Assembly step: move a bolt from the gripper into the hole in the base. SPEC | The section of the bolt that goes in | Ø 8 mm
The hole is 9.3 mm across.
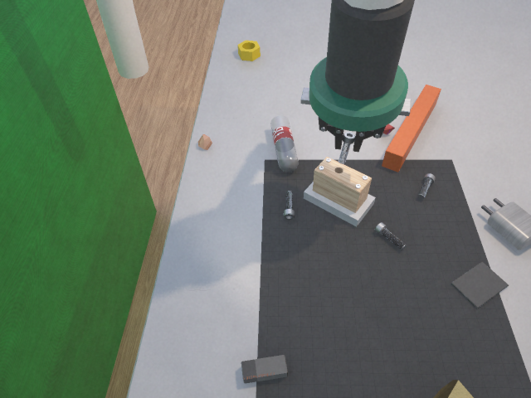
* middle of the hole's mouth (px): (338, 170)
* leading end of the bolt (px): (341, 161)
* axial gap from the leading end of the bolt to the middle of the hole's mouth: 9.7 mm
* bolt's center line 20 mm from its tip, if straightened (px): (343, 148)
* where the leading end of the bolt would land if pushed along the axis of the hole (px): (340, 168)

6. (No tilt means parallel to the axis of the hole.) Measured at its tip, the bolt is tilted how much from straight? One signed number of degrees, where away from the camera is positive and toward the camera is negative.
-6°

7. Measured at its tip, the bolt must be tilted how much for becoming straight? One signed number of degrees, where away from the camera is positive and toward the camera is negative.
+6°

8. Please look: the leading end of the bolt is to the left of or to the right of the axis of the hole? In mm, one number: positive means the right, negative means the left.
+1.6

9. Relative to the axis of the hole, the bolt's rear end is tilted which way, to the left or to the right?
right

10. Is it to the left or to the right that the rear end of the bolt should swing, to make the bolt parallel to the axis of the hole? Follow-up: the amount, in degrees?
6° left

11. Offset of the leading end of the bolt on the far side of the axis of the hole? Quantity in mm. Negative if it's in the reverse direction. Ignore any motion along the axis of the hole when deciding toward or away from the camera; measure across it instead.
+3.9
